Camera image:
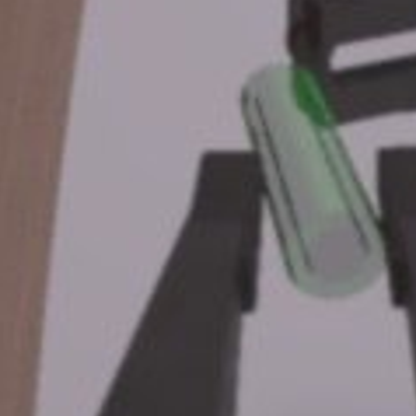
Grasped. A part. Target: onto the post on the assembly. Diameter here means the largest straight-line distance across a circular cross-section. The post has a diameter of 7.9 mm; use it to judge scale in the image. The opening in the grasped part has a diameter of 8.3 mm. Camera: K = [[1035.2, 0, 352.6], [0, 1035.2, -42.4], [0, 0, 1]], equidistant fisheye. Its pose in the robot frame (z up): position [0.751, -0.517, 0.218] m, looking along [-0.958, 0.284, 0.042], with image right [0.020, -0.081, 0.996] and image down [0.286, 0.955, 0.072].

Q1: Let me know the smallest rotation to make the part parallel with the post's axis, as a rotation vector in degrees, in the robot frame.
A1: [0, 10, 1]
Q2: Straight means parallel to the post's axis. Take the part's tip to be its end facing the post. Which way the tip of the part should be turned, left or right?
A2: It should be turned to the right.
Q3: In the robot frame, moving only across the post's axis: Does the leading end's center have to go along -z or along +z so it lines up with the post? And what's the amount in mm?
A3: 5.7 mm +z
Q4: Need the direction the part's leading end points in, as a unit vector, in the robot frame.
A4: [-0.98, 0.03, -0.19]
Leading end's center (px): [279, 98]
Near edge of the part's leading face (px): [279, 62]
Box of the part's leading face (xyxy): [240, 62, 317, 134]
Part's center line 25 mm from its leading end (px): [303, 164]
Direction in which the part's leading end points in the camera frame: [-0.21, -0.27, 0.94]
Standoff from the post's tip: 1.6 mm
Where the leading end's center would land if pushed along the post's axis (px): [279, 94]
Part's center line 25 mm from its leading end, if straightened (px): [275, 167]
